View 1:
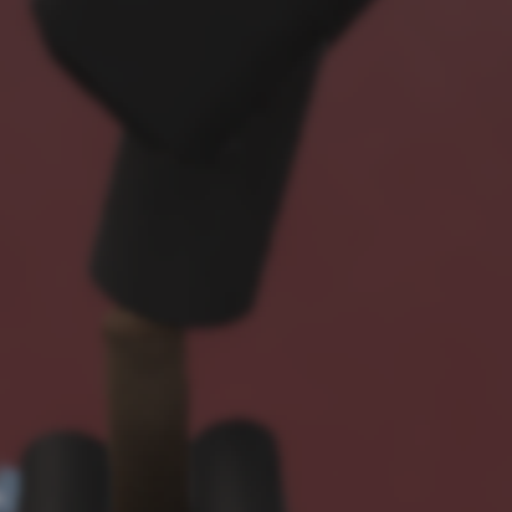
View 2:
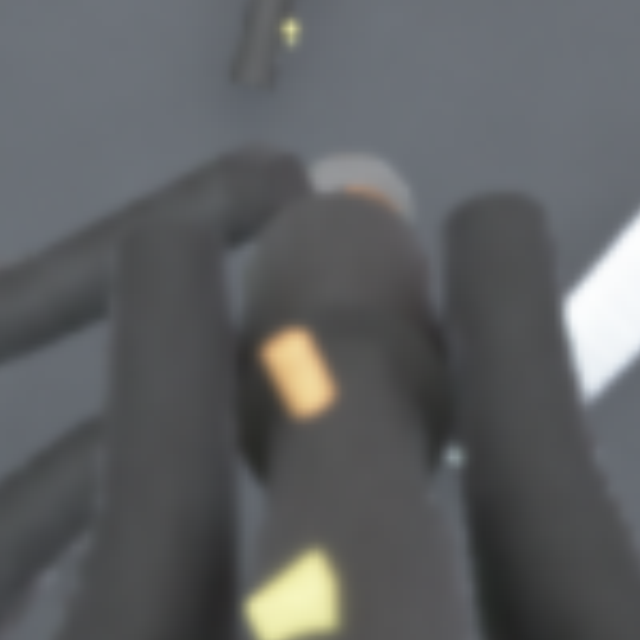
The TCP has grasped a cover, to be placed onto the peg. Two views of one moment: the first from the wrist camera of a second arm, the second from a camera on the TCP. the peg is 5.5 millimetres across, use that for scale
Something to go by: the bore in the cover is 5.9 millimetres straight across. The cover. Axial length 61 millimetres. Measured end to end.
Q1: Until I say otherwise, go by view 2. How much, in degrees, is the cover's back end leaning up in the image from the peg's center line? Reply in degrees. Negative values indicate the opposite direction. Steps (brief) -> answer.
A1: Leading end at [337, 281]
30 mm back along its center line: [349, 499]
If it were straight, that would be at [339, 309]
The difference has a component of 193.2 px down in the image
At about 23.09 px/mm, that's 193.2 / 23.09 = 8.4 mm
Its back end leans asin(8.4 / 30) = 16° that way, so its leading end points up in the image
=> -16
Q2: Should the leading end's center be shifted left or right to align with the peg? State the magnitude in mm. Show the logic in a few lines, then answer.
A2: Leading end at [337, 281], peg at [360, 232]
Gap along the axis ≈ 3.3 mm
Pushed straight on, it lands at [337, 279]
Its miss has a component of 22.5 px left
Scale that way ≈ 16.38 px/mm
Offset = 22.5 / 16.38 = 1.4 mm
=> Right, 1.4 mm
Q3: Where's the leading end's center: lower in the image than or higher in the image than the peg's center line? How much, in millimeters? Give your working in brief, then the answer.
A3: Leading end at [337, 281], peg at [360, 232]
Gap along the axis ≈ 3.3 mm
Pushed straight on, it lands at [337, 279]
Its miss has a component of 46.4 px down in the image
Scale that way ≈ 17.06 px/mm
Offset = 46.4 / 17.06 = 2.7 mm
=> Lower, 2.7 mm
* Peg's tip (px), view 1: [144, 319]
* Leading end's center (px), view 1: [171, 285]
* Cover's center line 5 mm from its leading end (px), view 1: [189, 216]
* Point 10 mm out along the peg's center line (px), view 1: [138, 175]
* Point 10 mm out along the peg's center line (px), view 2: [362, 236]
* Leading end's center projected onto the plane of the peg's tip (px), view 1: [173, 333]
